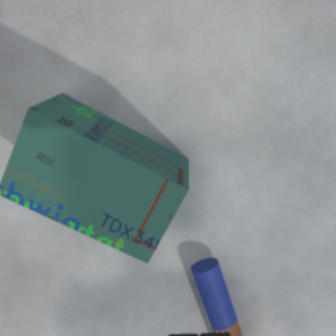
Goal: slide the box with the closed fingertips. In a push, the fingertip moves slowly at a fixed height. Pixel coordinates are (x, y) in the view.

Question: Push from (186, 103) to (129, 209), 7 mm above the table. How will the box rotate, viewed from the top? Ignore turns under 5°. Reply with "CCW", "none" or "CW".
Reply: CW
